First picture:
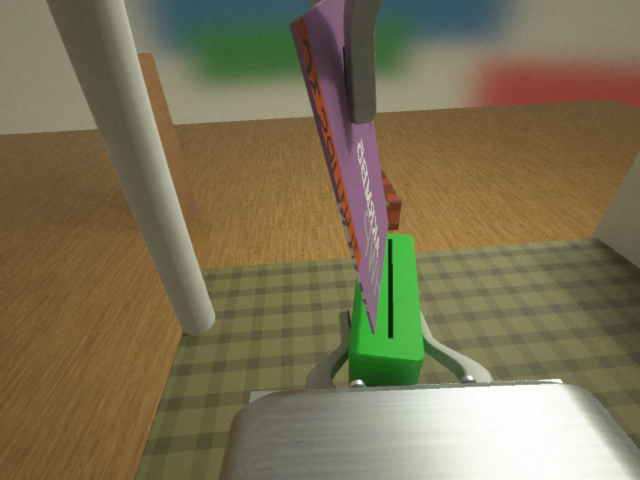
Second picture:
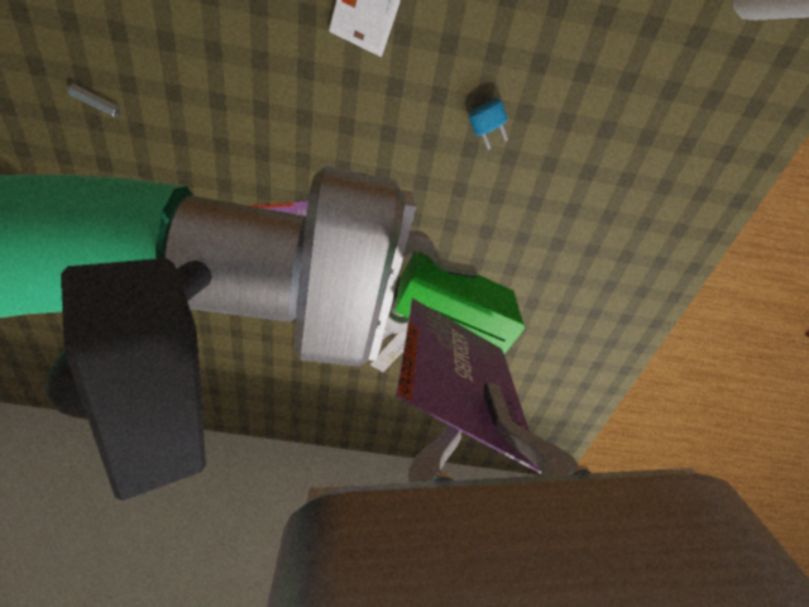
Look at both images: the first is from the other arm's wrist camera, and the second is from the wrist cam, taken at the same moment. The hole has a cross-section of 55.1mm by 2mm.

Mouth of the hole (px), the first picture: (390, 280)
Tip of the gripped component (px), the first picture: (381, 270)
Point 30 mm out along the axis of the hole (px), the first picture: (397, 220)
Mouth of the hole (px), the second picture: (461, 322)
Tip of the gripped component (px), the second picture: (457, 323)
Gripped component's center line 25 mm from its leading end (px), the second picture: (460, 346)
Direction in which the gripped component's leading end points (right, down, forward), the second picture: [0.07, -0.36, 0.93]
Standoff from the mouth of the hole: 10 mm
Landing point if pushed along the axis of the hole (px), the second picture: (456, 313)
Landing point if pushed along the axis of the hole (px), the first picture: (379, 288)

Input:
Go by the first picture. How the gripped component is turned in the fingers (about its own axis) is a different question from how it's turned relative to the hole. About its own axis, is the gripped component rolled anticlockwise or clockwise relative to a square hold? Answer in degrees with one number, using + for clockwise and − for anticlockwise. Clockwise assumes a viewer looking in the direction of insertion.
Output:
31

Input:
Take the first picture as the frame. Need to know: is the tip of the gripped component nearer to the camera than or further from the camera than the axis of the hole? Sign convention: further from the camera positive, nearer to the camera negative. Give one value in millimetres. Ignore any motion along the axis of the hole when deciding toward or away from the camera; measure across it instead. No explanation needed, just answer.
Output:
-5

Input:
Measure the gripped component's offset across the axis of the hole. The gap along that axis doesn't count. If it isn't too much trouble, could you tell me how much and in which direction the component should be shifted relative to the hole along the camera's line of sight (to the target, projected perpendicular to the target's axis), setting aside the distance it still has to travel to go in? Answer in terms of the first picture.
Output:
5 mm away from the camera

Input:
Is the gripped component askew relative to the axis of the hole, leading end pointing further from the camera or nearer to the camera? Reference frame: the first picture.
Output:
Further

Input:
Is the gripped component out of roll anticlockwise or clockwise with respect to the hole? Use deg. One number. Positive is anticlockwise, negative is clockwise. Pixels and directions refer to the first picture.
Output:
-5

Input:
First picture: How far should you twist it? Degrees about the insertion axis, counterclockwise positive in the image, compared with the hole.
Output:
+5

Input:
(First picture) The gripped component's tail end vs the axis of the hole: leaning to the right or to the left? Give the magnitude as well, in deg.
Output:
10 deg left

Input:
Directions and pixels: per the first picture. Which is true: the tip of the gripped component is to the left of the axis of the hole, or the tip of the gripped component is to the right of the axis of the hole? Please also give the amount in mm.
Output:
4 mm left

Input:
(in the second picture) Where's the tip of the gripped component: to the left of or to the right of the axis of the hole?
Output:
Left
